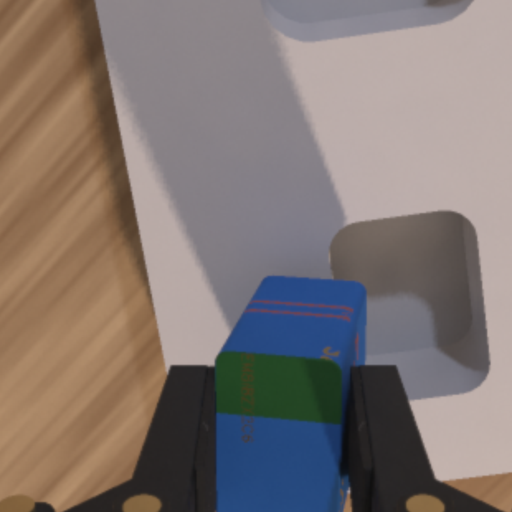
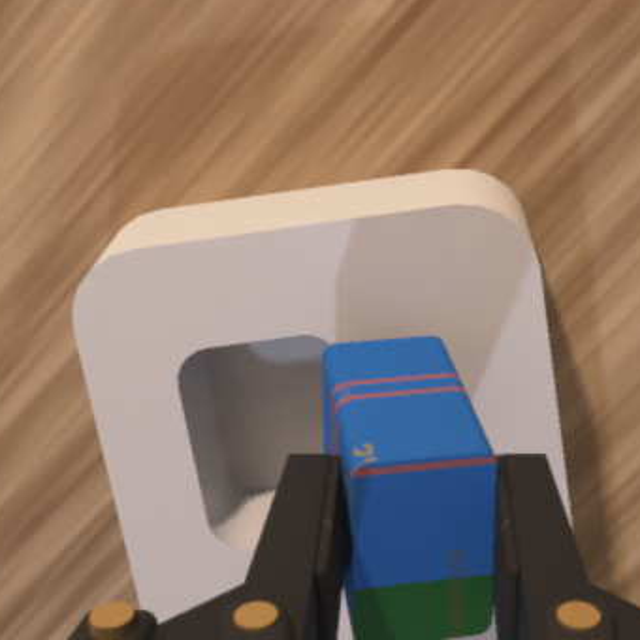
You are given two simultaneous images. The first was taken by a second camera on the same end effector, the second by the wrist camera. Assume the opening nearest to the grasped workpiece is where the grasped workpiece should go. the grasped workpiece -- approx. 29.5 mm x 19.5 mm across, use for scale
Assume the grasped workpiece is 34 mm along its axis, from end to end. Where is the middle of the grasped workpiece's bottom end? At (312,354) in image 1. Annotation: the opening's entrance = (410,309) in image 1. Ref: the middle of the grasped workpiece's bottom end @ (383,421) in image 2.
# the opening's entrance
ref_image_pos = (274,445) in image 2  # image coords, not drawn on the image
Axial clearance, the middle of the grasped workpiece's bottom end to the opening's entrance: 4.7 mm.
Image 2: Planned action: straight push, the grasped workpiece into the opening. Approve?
Not yet. Swing the grasped workpiece's rear end 11° to the left, pivoting on its leading end. Turn it 8° anticlockwise, as seen from its rear end. Move the grasped workpiece 17.1 mm to the left and 9.4 mm further from the camera. Then slide it straight in.
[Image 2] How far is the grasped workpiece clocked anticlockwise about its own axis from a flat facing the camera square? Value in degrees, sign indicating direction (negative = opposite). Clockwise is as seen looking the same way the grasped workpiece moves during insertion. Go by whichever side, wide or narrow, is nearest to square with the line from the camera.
-15
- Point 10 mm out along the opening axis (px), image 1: (417,334)
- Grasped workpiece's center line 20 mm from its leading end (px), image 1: (293,403)
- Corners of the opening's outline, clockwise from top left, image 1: (324,226), (474,206), (493,389), (350,408)
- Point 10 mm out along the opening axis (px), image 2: (266,475)
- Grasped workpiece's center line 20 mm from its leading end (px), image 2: (405,492)
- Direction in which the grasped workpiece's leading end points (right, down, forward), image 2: [-0.18, -0.33, 0.93]
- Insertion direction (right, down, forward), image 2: [0.00, -0.28, 0.96]
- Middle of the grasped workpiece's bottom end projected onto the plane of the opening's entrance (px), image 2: (384,408)
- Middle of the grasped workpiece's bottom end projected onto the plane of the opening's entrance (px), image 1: (312,342)
